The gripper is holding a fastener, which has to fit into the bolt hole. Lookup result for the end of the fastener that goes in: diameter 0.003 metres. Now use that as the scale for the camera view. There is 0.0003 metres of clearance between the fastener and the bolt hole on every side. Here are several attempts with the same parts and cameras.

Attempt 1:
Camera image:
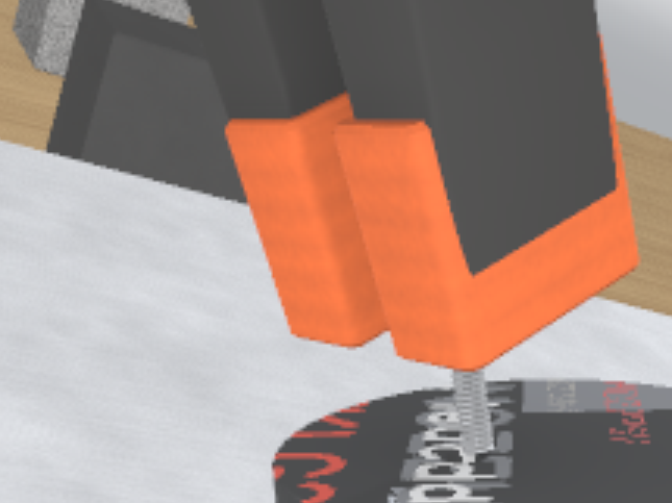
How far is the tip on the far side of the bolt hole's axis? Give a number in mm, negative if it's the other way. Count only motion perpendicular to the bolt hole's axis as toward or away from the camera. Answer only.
0.6
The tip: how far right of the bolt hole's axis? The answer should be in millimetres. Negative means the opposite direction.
1.3
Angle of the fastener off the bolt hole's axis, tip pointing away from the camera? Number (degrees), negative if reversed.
-3

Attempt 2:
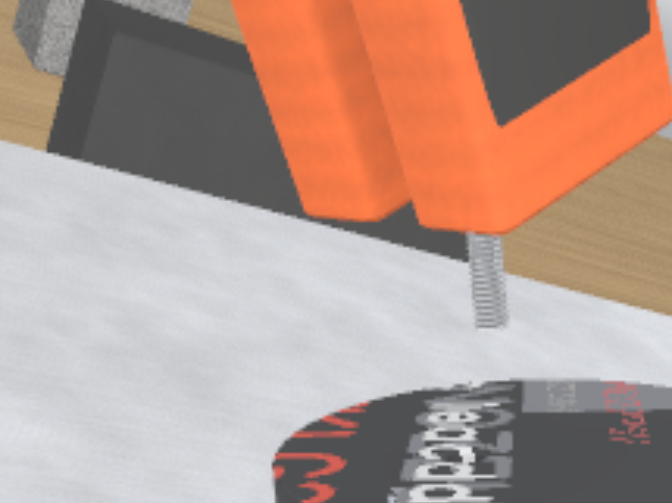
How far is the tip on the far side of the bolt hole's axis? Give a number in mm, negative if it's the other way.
0.0
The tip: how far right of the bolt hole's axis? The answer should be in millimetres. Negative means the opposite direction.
2.6
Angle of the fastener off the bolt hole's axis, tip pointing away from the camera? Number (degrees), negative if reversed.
4

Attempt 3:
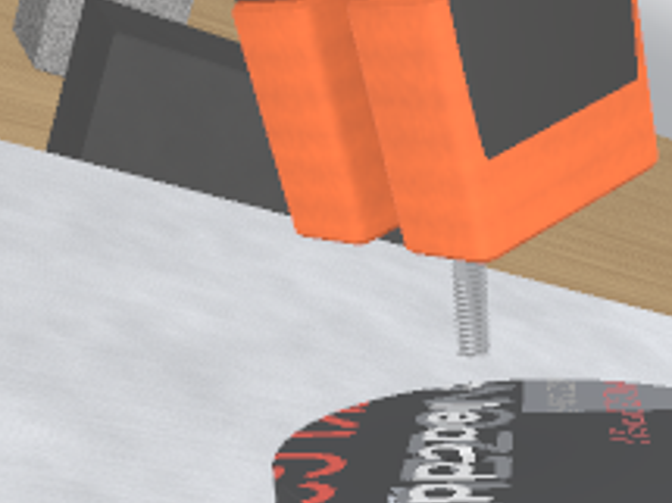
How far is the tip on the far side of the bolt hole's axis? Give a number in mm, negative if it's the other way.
2.1
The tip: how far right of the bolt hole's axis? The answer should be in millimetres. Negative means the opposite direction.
1.1
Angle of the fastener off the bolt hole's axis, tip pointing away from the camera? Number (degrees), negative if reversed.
2

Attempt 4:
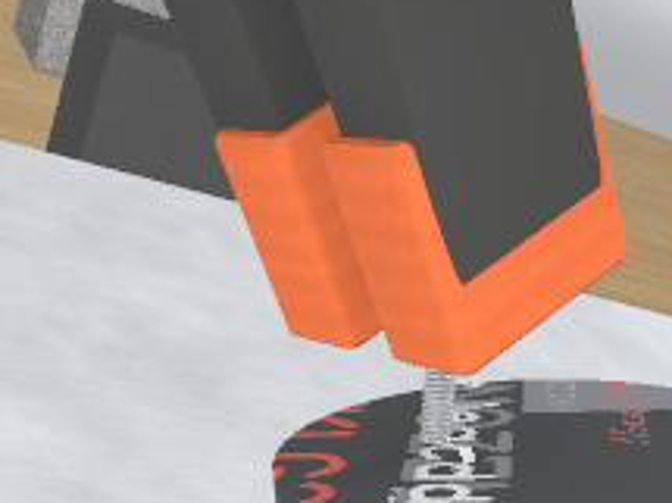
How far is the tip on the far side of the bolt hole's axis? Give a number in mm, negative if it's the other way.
4.2
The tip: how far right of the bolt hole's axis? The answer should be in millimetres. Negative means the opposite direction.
-2.5
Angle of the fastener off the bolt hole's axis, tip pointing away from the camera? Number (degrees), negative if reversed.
-1

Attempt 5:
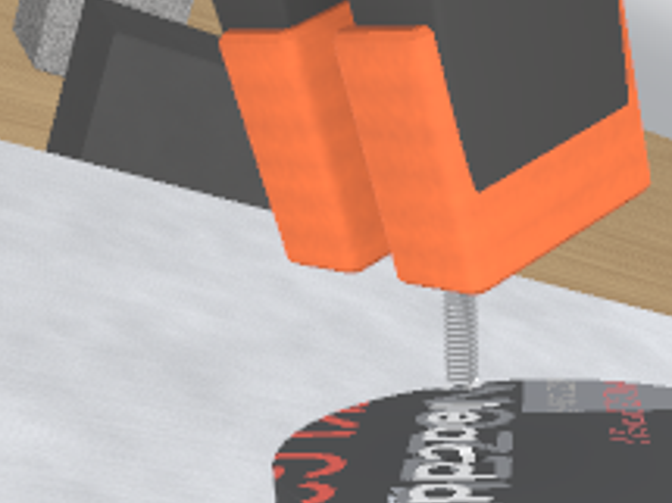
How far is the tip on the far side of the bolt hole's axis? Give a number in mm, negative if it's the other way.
0.0
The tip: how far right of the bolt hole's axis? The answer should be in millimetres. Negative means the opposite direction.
0.0
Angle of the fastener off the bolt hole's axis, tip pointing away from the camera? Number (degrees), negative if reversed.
0

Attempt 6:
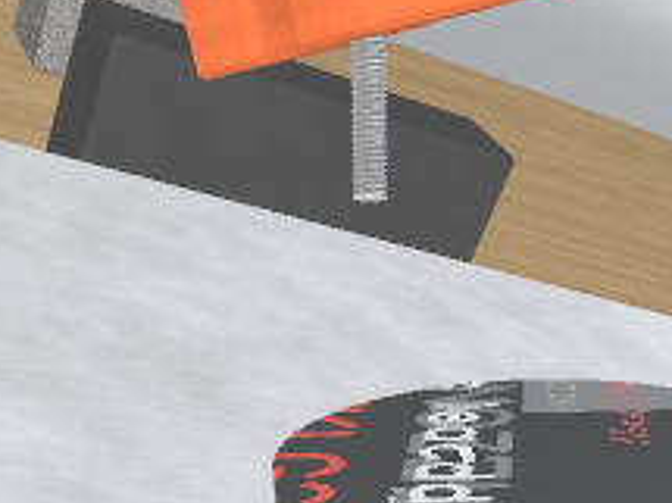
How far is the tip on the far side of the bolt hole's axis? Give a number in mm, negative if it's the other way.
3.0
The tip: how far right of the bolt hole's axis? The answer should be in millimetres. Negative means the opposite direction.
-7.2
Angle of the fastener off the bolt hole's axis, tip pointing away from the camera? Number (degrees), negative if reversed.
-13

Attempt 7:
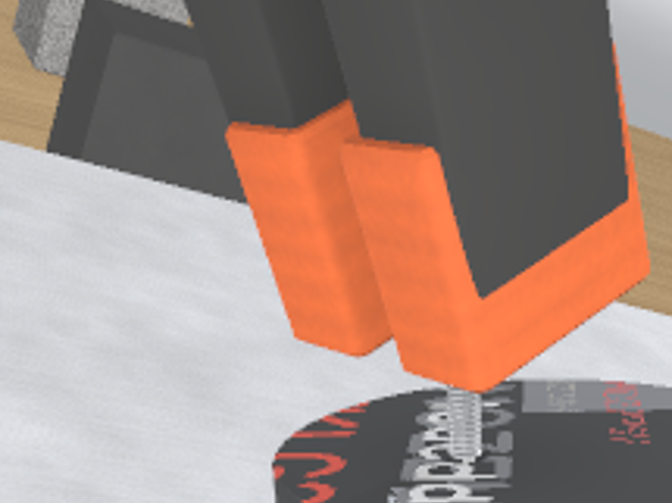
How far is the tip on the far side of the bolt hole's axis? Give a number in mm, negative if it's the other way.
-0.2
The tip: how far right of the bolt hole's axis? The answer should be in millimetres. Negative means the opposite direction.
0.1
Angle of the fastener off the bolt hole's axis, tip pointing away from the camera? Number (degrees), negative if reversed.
3

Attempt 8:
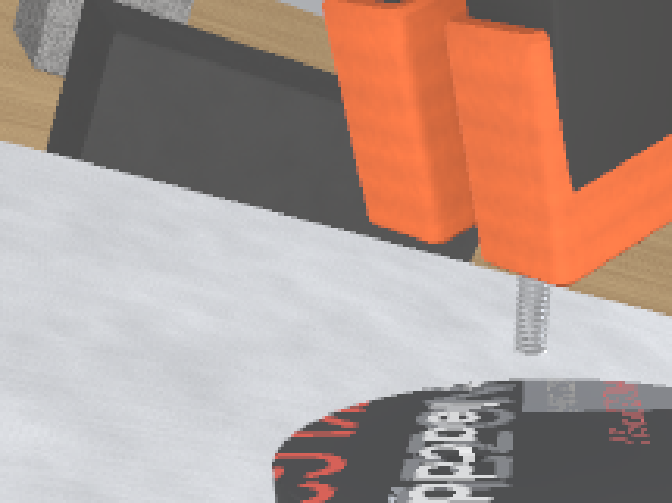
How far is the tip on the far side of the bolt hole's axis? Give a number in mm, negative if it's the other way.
5.1
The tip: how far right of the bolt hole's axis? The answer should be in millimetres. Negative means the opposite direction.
5.9
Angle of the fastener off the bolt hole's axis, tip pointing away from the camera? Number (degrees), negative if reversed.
6
